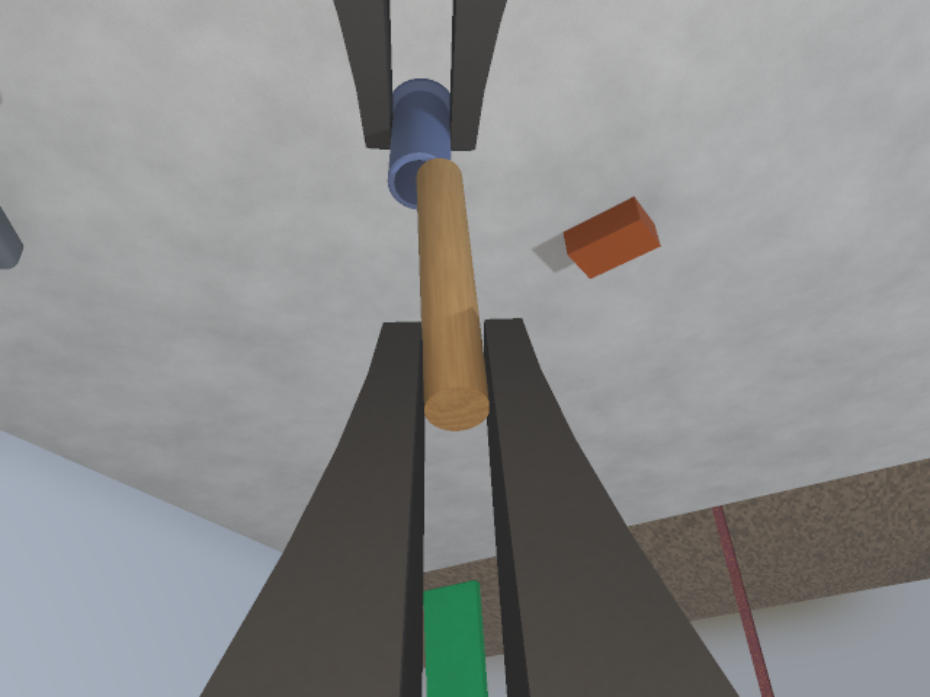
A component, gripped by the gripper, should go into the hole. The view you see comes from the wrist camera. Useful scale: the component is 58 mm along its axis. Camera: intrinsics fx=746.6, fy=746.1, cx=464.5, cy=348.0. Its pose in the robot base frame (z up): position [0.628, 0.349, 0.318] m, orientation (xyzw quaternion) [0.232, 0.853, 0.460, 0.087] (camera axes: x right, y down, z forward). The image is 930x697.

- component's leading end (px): [439, 178]
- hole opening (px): [419, 183]
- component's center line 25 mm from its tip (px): [445, 258]
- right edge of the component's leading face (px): [462, 178]
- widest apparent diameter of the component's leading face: 46 px
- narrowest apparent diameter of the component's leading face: 40 px
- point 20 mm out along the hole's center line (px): [418, 243]
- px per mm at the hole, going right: 5.3
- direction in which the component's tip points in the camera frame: [-0.07, -0.69, 0.73]

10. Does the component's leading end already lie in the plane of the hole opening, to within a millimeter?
yes
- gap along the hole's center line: 0.0 cm
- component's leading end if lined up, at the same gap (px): [419, 184]
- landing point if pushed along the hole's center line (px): [439, 177]

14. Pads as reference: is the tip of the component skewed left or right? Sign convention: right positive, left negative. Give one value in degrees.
-2

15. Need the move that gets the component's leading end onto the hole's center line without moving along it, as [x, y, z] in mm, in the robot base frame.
[3.8, -0.8, 0.1]

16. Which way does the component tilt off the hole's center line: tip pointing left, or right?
left

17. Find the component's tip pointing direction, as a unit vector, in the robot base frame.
[0.10, 0.19, -0.98]

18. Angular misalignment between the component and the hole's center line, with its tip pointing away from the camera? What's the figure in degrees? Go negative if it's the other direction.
-1

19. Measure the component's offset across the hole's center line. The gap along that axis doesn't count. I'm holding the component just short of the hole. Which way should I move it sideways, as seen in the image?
Left.

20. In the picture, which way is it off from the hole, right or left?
right

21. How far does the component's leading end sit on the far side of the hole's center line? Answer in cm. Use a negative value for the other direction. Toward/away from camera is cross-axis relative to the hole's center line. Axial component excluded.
-0.1
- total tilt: 2 degrees
